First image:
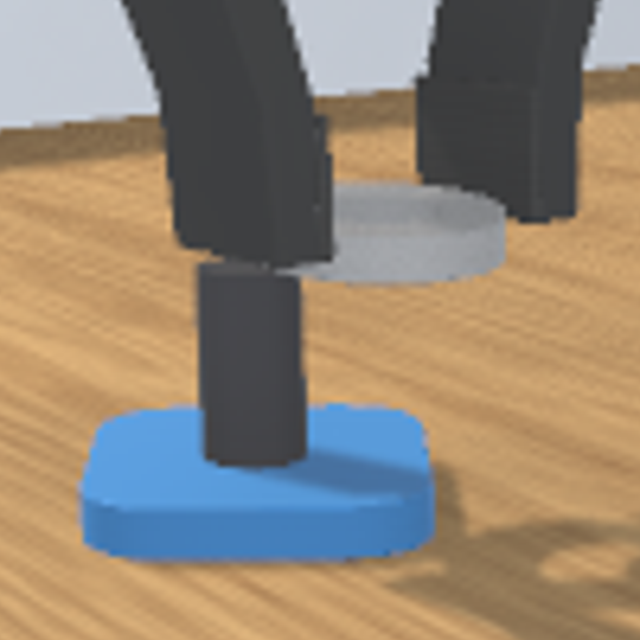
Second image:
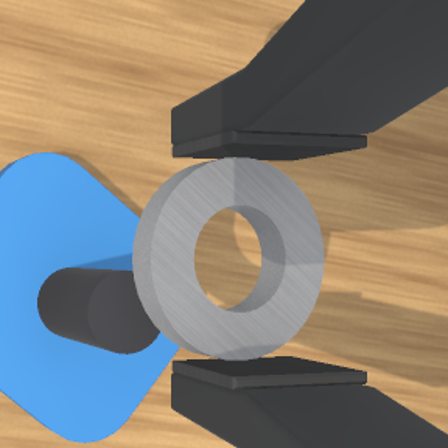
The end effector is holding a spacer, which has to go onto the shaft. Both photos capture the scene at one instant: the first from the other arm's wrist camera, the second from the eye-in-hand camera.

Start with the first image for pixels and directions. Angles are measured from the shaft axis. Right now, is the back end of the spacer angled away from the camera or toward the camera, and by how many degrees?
Toward the camera, 3 degrees

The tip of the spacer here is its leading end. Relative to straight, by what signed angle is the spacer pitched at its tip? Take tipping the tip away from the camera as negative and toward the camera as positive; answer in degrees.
-3°

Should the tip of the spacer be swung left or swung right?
It should be swung right.

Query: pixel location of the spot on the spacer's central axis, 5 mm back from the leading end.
(377, 214)

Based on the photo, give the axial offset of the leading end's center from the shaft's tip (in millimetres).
2.2 mm

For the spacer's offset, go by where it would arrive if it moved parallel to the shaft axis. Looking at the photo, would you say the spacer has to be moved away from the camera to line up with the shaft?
Yes

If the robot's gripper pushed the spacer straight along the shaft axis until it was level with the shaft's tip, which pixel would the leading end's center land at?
(377, 272)

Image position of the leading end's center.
(376, 254)

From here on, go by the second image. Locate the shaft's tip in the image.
(126, 312)

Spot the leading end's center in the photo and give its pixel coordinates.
(218, 258)

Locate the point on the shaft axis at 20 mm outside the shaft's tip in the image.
(191, 323)

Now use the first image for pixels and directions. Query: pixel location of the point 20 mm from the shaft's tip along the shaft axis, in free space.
(241, 109)

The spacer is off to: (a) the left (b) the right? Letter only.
b

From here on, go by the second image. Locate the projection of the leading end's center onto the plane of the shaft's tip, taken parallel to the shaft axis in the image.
(210, 258)

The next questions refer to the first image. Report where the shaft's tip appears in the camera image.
(247, 265)

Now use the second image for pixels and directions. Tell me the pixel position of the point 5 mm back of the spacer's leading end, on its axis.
(237, 258)
